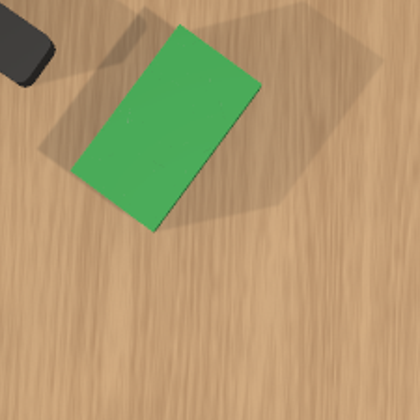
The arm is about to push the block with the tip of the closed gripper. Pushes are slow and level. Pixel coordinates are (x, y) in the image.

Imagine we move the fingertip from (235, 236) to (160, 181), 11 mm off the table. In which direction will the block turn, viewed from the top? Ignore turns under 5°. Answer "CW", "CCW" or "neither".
CW
